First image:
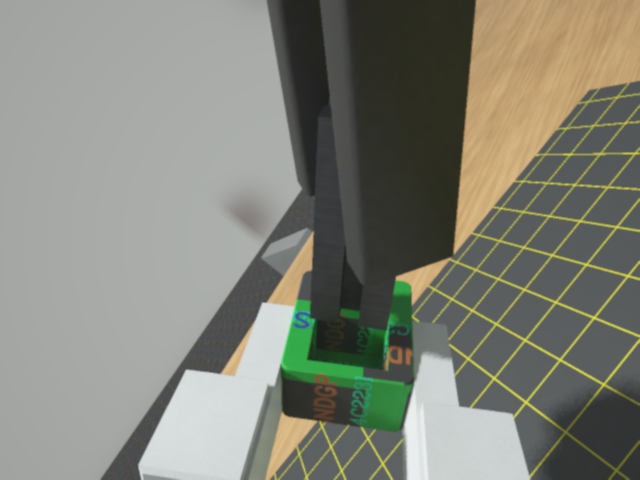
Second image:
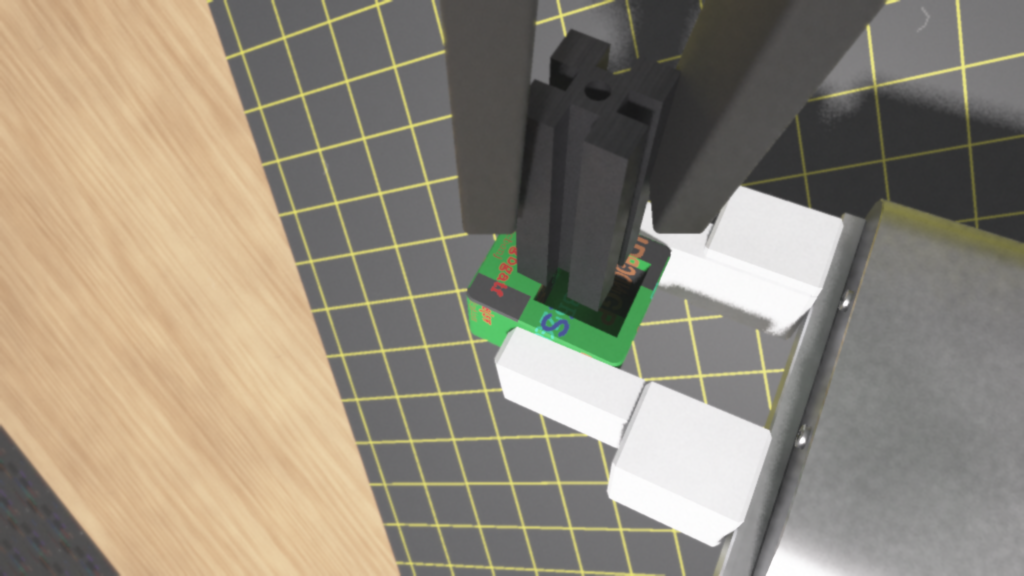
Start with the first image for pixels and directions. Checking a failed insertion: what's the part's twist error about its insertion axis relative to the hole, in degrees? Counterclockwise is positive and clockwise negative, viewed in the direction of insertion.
-3°
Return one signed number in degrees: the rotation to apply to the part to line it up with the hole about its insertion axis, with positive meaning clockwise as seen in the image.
-3
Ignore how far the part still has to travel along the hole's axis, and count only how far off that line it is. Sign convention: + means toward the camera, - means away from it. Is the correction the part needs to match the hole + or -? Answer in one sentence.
The correction is +.
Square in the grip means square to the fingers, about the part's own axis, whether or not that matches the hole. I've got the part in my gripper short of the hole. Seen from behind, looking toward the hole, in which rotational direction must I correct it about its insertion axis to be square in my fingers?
Counter-clockwise
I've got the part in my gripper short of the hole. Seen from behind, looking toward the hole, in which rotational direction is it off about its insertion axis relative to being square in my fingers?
Clockwise
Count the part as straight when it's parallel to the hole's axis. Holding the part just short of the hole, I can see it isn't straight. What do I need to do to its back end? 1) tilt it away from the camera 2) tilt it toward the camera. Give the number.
2
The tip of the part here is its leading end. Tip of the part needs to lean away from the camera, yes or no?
Yes
